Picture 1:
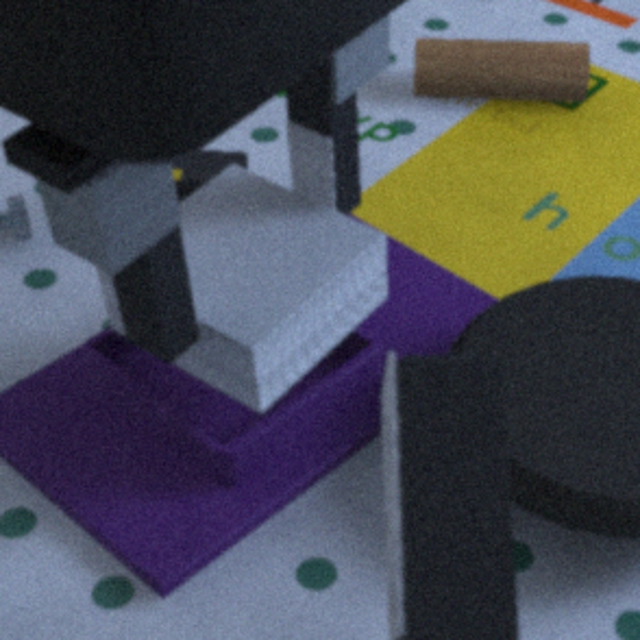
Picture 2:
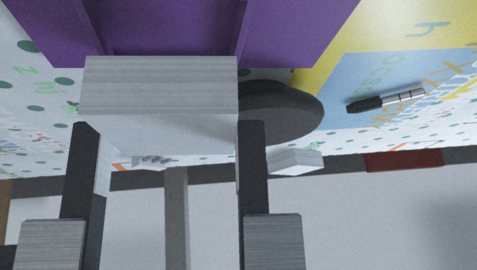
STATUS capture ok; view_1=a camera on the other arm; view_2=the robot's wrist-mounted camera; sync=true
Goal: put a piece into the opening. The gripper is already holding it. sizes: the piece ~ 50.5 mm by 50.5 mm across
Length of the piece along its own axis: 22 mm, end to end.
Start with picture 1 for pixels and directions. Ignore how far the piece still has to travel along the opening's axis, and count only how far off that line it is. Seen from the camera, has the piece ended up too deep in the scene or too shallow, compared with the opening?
Too shallow

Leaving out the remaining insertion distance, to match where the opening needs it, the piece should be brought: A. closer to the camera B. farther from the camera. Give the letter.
B

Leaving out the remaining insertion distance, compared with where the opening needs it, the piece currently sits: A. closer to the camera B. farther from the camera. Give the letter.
A

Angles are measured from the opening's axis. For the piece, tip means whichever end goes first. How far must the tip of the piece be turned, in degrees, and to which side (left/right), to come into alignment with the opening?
3 degrees, left

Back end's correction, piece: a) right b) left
a

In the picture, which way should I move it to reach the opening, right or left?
left

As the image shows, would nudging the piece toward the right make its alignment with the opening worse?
Yes

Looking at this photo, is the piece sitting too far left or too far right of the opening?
It's sitting too far right.

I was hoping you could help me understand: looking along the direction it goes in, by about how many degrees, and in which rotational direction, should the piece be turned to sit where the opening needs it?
6° clockwise

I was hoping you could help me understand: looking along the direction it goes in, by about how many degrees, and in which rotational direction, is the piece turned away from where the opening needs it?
6° counterclockwise

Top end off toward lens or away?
toward

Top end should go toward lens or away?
away
